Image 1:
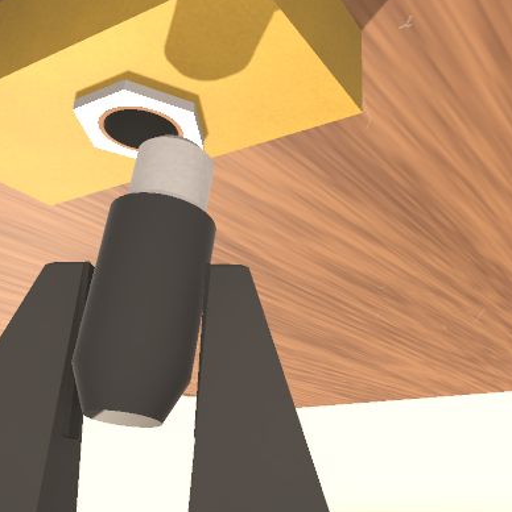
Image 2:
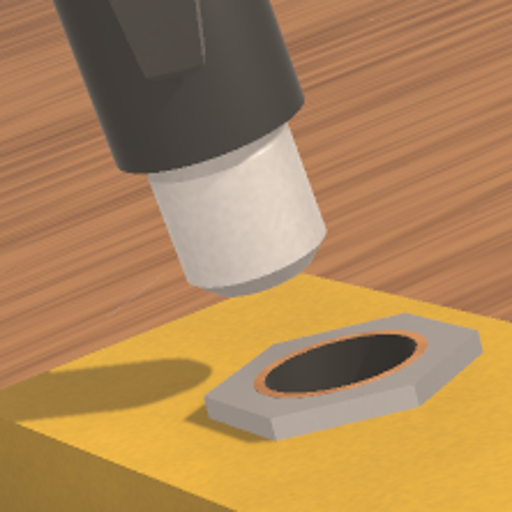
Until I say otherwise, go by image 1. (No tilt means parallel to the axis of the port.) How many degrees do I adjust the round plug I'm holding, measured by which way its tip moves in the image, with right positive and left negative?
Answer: -6°

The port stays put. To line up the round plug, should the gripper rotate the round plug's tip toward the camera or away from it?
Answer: Rotate the tip 4° toward the camera.

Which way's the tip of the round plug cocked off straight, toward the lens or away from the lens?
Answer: Away

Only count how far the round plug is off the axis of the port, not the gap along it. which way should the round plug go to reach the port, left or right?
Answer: left

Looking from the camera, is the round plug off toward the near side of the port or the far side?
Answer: Near side
